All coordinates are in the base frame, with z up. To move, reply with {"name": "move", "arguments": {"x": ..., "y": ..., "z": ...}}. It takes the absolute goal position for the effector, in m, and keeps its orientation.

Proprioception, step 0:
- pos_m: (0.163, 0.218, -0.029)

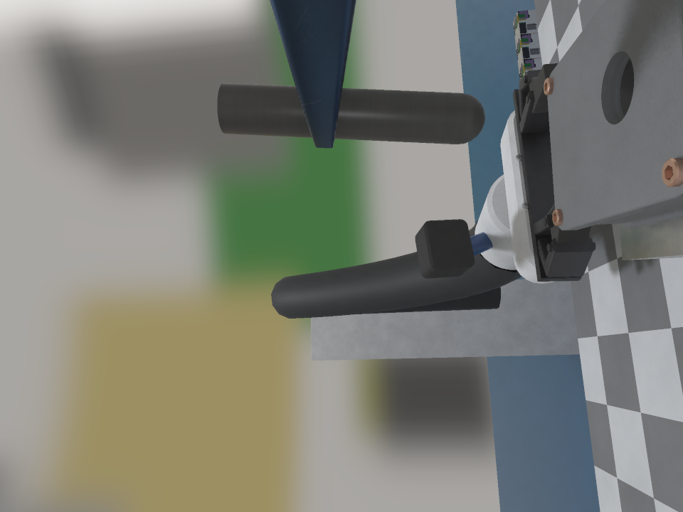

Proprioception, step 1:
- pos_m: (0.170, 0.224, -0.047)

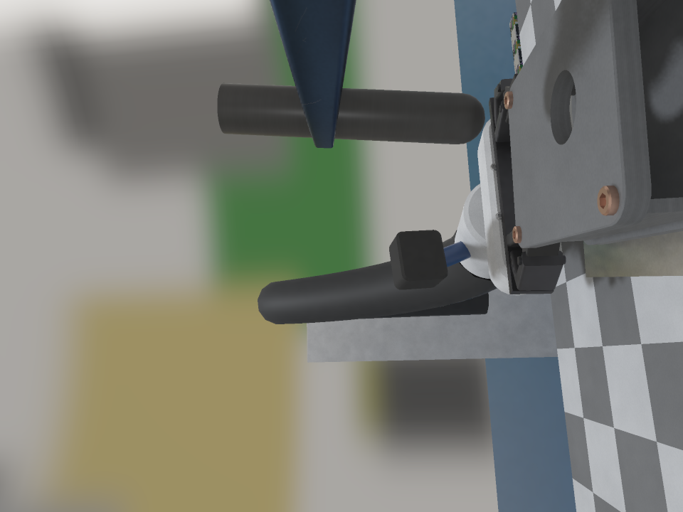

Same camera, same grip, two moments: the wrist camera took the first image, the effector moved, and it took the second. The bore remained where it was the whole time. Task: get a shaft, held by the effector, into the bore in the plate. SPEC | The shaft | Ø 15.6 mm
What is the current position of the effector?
(0.170, 0.224, -0.047)
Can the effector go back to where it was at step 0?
{"name": "move", "arguments": {"x": 0.163, "y": 0.218, "z": -0.029}}
